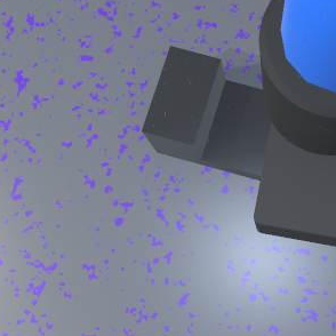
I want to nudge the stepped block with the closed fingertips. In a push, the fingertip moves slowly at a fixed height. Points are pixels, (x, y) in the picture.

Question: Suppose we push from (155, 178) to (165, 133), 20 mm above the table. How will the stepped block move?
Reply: It slides, and turns clockwise by about 15° (seen from above).

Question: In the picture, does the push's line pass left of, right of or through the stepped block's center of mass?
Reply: Left of it

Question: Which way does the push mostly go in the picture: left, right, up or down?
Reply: up
